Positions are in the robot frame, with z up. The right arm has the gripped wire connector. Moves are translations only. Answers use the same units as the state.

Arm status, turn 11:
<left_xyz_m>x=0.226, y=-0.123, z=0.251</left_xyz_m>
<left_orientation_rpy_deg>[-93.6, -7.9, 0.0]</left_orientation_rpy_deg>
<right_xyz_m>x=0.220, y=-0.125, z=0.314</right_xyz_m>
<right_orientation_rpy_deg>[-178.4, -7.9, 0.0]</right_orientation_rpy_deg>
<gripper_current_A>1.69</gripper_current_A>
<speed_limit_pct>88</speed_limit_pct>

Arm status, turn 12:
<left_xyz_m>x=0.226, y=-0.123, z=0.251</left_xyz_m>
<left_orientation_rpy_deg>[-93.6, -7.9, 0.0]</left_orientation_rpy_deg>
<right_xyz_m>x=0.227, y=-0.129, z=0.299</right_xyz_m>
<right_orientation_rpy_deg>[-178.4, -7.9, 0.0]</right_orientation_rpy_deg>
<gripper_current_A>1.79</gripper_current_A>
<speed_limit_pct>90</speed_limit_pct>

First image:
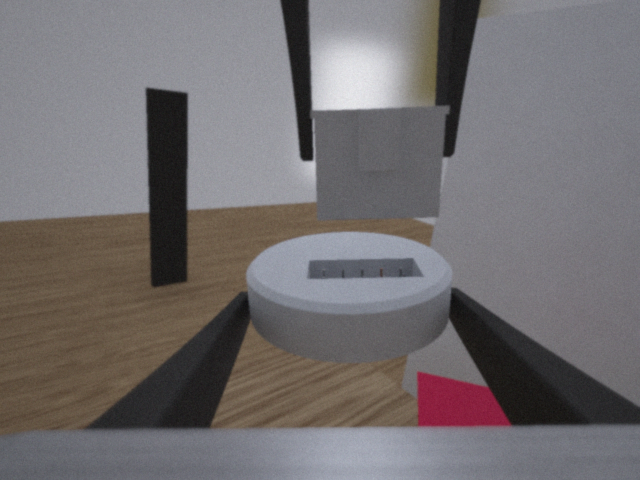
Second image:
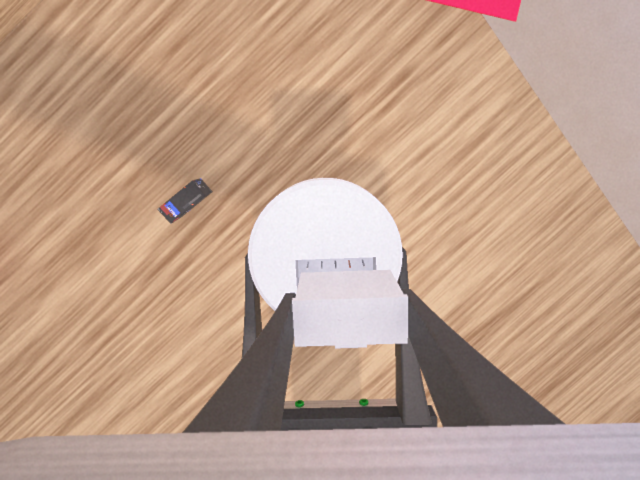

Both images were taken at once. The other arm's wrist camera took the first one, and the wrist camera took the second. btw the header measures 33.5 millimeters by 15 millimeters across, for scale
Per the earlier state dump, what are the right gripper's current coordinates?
x=0.227, y=-0.129, z=0.299
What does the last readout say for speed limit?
90%
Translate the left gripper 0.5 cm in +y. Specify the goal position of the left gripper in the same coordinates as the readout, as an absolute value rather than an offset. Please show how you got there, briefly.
Now at x=0.226, y=-0.123, z=0.251
Move by x=0.000, y=0.005, z=0.000
x: 0.226 + 0.000 = 0.226
y: -0.123 + 0.005 = -0.118
z: 0.251 + 0.000 = 0.251
Final answer: x=0.226, y=-0.118, z=0.251
